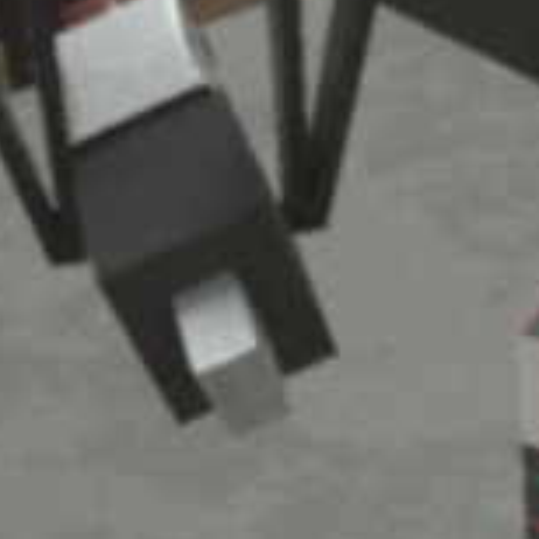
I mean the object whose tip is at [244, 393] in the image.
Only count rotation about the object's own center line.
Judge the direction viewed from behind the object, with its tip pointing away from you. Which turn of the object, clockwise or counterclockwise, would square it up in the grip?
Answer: Counterclockwise

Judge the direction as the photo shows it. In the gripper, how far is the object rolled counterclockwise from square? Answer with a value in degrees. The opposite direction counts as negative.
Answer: 19.1
